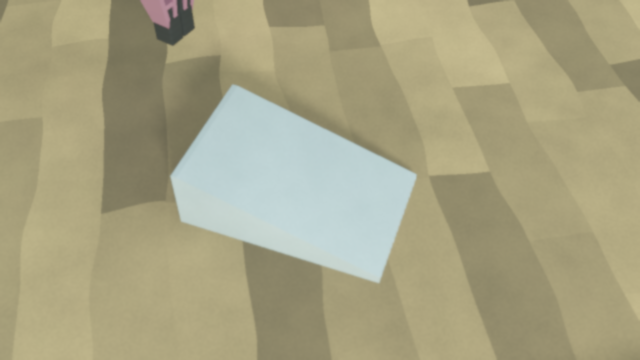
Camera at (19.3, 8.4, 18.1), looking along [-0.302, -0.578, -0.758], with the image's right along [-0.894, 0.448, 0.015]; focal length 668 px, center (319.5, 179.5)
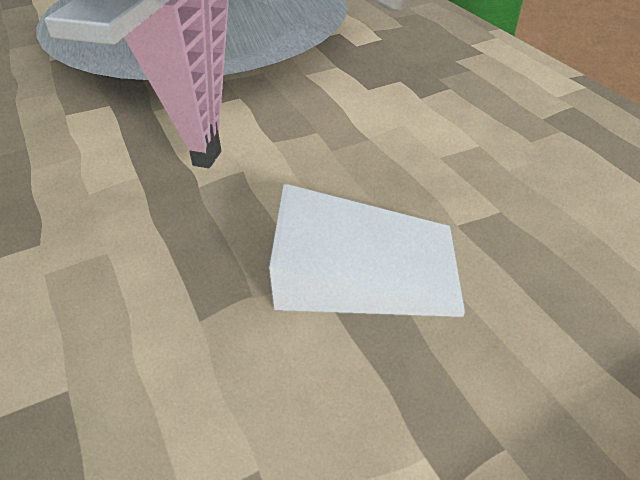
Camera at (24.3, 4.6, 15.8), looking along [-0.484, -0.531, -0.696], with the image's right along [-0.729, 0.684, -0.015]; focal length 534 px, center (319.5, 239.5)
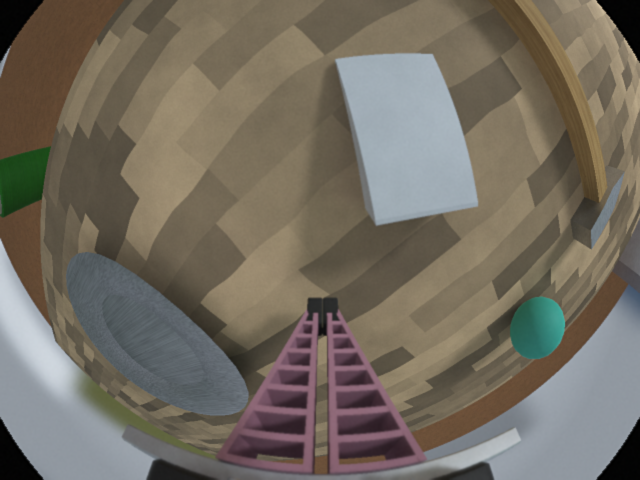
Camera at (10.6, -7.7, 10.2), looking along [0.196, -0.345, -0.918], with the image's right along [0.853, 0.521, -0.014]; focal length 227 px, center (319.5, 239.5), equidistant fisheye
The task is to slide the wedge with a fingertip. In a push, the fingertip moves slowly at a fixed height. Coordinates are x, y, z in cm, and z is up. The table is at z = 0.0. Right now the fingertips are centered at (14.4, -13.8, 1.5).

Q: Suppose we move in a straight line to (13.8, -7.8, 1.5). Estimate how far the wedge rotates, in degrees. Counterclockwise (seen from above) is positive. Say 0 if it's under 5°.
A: 0
